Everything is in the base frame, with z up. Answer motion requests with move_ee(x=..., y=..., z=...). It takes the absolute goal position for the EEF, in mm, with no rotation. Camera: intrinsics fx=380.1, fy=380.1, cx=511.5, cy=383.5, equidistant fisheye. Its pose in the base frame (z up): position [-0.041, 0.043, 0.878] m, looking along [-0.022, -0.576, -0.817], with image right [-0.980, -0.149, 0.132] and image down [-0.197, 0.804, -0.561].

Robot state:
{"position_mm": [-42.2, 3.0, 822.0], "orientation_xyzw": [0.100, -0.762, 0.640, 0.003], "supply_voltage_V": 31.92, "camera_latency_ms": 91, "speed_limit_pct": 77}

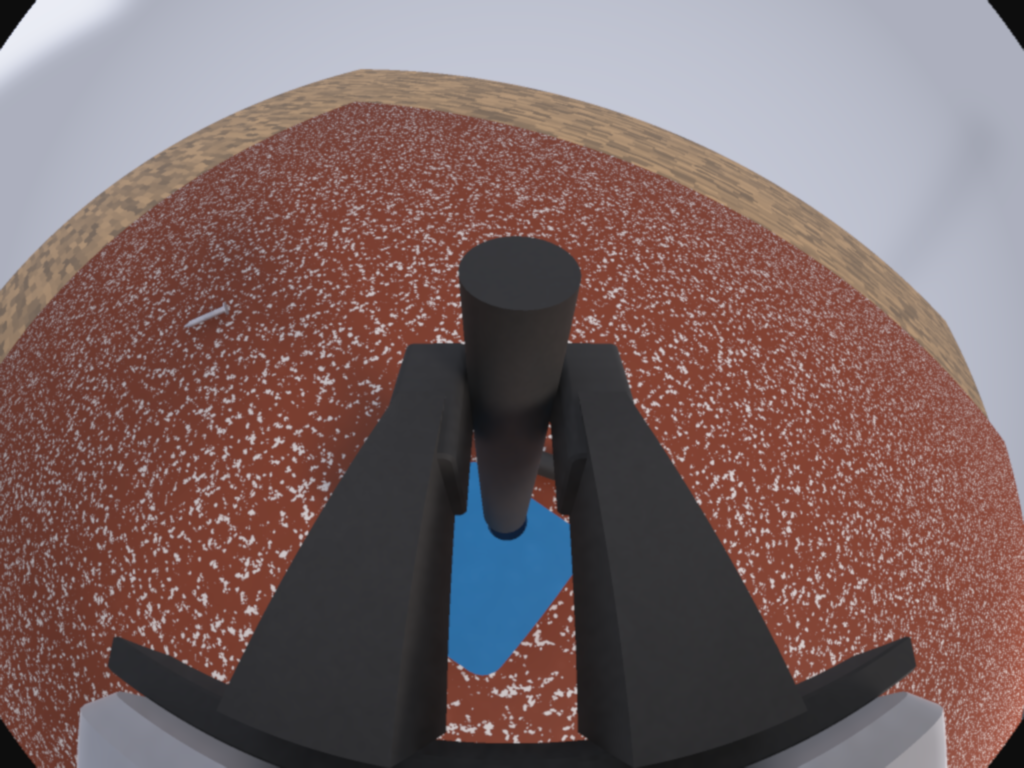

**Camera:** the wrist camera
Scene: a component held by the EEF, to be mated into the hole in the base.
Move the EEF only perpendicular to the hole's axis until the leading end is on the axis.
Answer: move_ee(x=-42.6, y=3.9, z=821.9)
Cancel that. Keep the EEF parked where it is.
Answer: move_ee(x=-42.2, y=3.0, z=822.0)
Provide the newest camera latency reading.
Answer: 91 ms
